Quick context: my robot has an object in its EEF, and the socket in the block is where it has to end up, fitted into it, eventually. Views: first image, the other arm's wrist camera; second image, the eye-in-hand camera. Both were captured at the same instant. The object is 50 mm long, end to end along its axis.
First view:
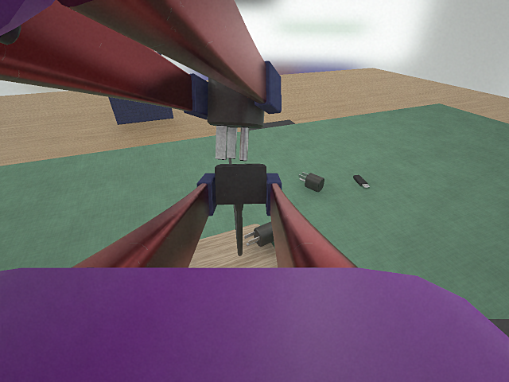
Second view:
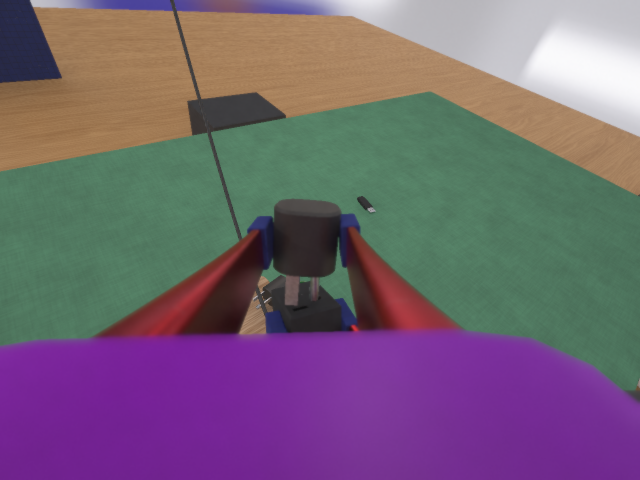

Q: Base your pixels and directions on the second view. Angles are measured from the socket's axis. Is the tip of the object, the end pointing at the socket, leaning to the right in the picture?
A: No

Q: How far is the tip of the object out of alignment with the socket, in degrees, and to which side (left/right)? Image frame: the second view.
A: 5.4 degrees, left

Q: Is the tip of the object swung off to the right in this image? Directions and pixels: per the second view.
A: No.

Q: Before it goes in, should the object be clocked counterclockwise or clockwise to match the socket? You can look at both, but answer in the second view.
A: counterclockwise

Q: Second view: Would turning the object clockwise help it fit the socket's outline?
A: No.

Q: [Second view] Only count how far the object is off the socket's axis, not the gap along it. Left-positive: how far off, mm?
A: 1 mm

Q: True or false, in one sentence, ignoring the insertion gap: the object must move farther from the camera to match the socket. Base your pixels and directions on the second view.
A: True, it must move farther from the camera.

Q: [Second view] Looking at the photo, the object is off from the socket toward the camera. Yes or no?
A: Yes

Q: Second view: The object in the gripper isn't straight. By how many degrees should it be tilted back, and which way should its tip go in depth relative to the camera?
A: 2.8°, tip toward the camera

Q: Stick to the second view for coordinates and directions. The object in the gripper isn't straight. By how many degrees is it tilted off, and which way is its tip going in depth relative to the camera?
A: 2.8°, tip away from the camera
